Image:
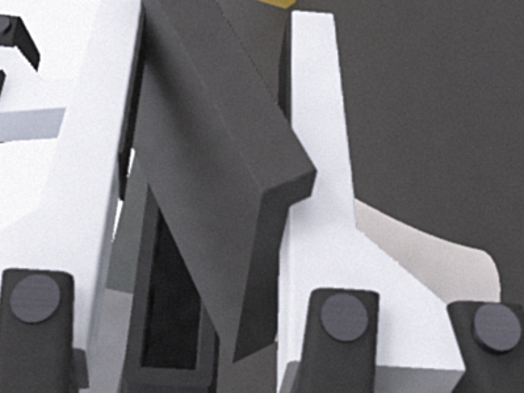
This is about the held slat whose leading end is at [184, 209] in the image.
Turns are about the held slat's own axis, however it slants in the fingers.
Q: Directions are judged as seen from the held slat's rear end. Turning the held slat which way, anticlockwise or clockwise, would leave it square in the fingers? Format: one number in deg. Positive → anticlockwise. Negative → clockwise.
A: -28.8
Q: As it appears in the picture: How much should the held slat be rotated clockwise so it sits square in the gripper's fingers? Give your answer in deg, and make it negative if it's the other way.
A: 28.8
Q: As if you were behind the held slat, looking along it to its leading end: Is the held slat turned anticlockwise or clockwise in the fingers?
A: Anticlockwise
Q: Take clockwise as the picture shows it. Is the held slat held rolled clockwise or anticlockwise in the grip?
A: Anticlockwise
